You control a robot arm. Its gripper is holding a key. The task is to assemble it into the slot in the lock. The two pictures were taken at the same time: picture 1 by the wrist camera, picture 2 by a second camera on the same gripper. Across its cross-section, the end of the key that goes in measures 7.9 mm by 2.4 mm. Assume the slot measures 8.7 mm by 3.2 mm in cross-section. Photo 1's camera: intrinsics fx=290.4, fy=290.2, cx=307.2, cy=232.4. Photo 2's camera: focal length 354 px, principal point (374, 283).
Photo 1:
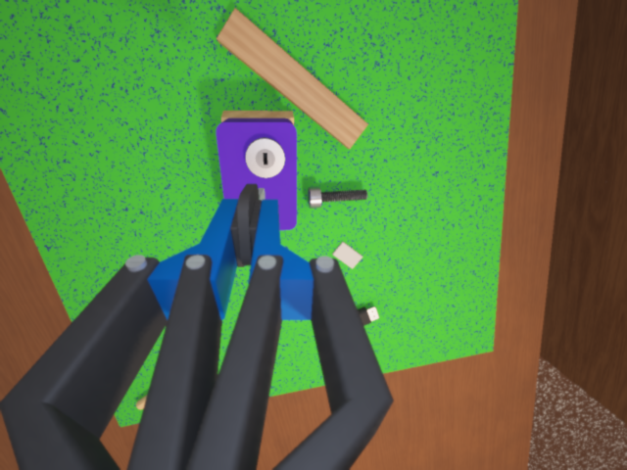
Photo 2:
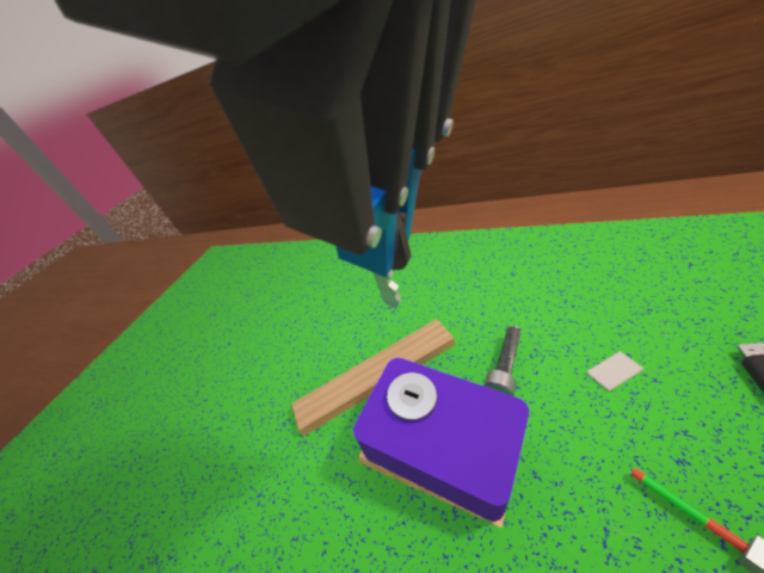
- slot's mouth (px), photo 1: (265, 158)
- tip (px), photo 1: (262, 194)
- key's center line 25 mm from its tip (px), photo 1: (255, 211)
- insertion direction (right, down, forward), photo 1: [-0.11, -0.45, 0.89]
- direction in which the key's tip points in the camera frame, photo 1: [-0.03, -0.40, 0.92]
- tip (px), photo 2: (395, 306)
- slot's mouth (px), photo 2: (411, 394)
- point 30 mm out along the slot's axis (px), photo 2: (405, 365)
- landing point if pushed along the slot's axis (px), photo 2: (411, 394)
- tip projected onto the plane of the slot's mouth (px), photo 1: (265, 159)
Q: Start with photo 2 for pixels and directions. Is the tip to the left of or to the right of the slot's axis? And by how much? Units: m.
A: 0.000 m
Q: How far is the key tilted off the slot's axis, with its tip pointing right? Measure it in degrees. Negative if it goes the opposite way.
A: 6
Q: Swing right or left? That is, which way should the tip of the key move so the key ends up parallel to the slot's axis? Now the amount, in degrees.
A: left, 6°
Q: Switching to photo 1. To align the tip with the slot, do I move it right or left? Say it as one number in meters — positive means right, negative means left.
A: 0.000
